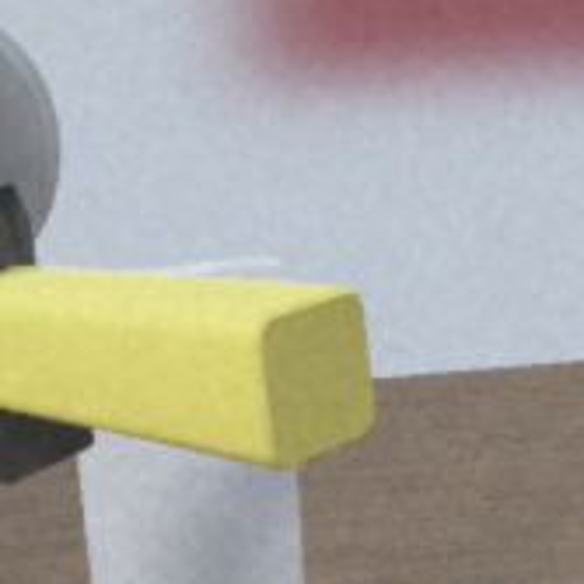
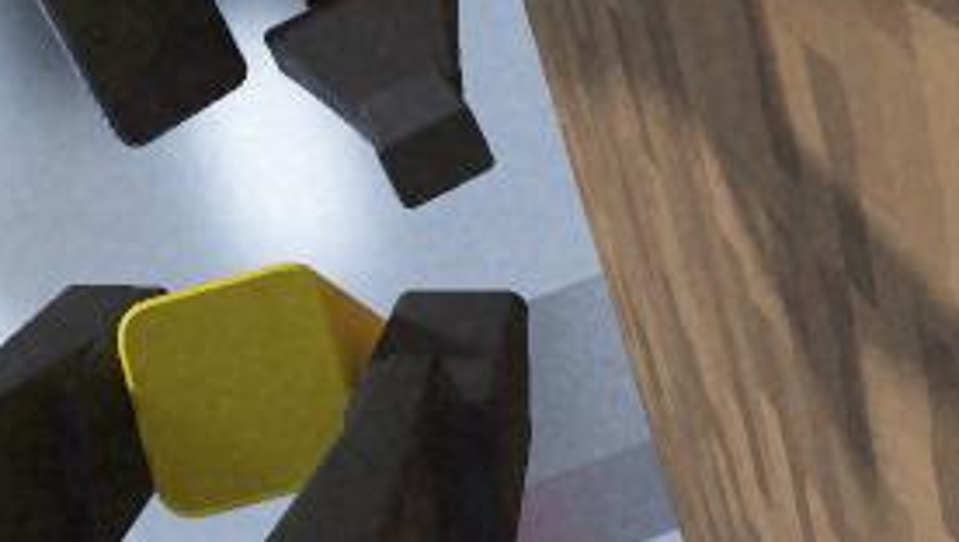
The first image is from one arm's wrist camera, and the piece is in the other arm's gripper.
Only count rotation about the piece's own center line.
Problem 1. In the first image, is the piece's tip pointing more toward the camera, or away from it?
Toward
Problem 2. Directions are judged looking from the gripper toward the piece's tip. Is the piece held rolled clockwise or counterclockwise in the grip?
Counterclockwise
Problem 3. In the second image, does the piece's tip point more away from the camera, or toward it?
Away
